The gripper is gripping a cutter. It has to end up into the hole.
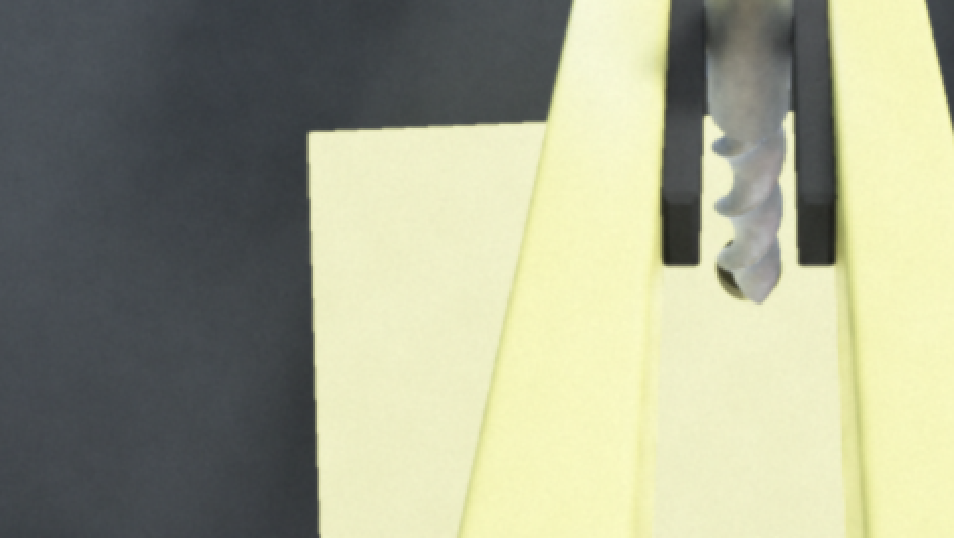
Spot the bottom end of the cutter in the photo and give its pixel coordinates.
[748, 275]
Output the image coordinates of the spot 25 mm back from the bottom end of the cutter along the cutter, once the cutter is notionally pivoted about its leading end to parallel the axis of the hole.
[752, 292]
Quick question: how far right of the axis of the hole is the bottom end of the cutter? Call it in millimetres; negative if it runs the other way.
-0.3
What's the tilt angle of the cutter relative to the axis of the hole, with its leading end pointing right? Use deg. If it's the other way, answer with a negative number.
1
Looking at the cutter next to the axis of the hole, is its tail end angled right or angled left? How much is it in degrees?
1° left
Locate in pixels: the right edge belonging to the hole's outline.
[782, 267]
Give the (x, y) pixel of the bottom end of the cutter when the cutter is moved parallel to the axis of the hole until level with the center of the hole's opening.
[745, 261]
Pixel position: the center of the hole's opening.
[749, 267]
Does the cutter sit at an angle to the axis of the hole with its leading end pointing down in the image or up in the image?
Down
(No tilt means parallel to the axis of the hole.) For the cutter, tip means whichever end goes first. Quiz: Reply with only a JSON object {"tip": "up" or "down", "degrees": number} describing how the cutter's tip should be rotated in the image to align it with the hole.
{"tip": "up", "degrees": 19}
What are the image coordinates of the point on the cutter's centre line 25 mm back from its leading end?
[748, 181]
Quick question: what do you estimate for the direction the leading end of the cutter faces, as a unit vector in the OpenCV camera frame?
[0.00, 0.40, 0.92]
